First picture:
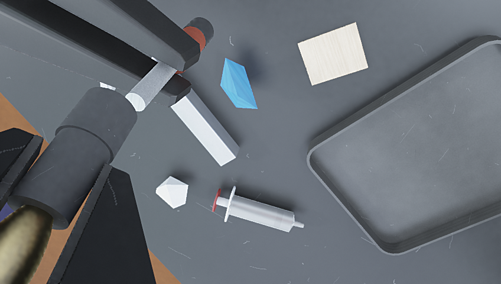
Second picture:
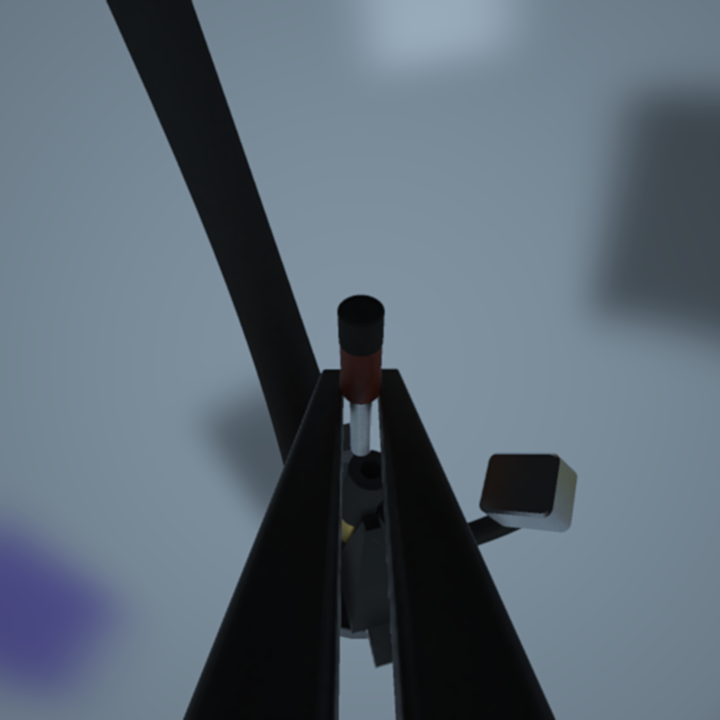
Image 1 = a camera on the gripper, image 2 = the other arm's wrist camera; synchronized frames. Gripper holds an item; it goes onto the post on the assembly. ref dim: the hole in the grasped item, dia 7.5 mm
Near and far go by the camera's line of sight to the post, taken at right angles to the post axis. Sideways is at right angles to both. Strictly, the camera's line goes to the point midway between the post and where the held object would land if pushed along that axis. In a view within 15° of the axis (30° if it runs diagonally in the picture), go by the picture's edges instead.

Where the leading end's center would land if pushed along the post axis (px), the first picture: (128, 90)
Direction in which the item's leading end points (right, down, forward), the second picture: [0.15, -0.60, -0.78]
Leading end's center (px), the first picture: (111, 107)
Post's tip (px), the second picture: (360, 447)
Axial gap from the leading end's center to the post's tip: 10 mm
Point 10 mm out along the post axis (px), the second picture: (360, 462)
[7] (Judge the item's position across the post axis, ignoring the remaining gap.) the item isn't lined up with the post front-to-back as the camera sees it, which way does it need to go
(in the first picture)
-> back, away from the camera
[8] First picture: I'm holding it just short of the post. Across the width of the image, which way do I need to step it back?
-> To the right.
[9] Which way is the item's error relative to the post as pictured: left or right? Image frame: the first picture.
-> Left
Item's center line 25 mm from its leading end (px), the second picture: (360, 498)
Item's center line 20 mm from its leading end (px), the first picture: (75, 159)
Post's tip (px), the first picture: (135, 102)
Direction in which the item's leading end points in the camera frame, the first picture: [0.21, -0.73, 0.65]
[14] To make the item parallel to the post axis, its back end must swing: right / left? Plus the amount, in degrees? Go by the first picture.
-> 8° left
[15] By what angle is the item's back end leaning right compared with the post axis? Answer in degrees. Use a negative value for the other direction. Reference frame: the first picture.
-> 8
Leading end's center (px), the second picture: (370, 469)
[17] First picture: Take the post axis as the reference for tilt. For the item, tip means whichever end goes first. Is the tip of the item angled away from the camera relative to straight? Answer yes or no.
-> no
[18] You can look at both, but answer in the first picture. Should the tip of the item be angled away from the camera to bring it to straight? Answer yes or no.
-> yes
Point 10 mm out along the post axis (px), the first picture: (119, 119)
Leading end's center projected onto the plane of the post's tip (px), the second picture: (371, 453)
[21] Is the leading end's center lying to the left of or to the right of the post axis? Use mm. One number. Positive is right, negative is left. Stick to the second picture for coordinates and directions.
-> 3
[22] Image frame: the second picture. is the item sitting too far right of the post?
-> yes
